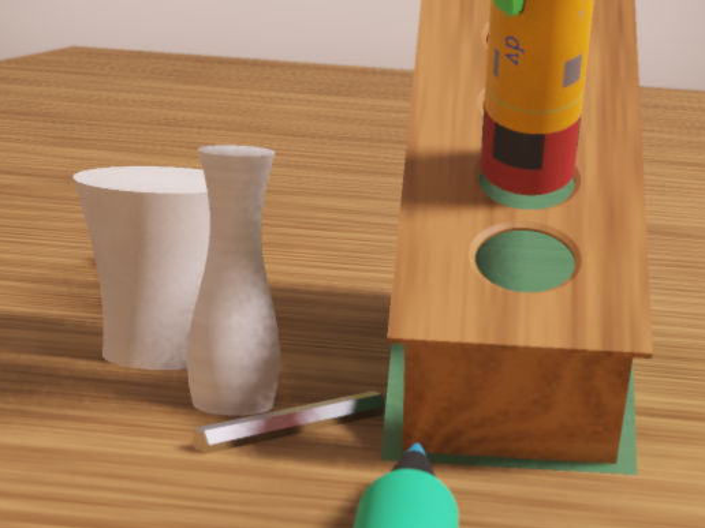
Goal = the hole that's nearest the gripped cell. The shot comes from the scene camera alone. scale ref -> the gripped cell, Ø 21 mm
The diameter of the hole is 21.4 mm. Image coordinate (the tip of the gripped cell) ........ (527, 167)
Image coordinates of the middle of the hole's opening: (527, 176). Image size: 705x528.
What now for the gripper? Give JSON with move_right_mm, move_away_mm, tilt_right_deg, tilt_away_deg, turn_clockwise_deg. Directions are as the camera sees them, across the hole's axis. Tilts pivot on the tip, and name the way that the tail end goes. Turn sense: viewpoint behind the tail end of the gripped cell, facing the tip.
{"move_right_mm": 0.1, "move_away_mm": 0.1, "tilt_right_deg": 0, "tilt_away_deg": 0, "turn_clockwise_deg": 0}
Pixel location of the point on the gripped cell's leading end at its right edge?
(574, 171)
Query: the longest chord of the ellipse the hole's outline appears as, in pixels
96
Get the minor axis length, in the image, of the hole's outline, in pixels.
58
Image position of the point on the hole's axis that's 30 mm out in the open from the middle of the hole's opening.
(537, 60)
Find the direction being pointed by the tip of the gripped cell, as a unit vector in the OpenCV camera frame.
[-0.05, 0.67, 0.75]
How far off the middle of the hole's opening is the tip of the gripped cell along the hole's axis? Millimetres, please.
3 mm
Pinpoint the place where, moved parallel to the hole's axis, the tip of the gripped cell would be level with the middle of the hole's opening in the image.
(526, 177)
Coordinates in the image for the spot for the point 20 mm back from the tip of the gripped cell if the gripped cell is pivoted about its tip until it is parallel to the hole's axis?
(534, 90)
